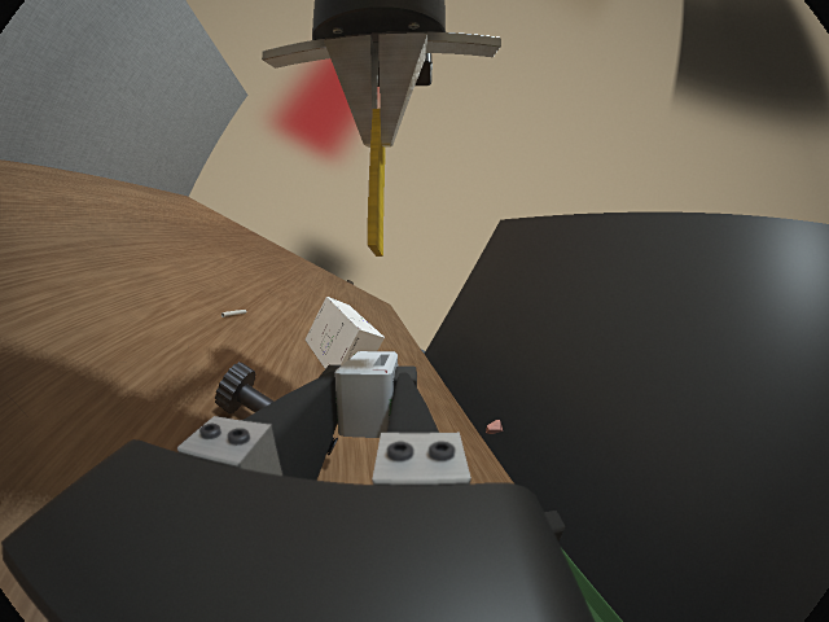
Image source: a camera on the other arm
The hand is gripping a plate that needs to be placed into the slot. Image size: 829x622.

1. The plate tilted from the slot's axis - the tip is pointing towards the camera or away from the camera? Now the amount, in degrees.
0°
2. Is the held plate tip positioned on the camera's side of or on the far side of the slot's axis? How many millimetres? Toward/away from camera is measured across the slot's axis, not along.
Can't tell exactly from this view: probably between 5 mm to the camera's side and 9 mm to the far side. A closer look or another angle would help.
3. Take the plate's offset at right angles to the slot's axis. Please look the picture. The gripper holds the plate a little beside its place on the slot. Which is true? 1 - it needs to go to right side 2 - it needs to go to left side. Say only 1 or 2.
1
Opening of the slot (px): (382, 359)
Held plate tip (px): (375, 251)
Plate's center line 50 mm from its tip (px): (378, 152)
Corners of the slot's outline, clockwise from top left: (380, 354), (389, 354), (383, 366), (372, 366)
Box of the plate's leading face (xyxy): [366, 245, 383, 256]
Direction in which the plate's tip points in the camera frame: [0.00, 1.00, 0.02]
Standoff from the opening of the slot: 49 mm
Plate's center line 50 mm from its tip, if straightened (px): (378, 152)
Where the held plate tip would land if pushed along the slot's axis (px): (375, 360)
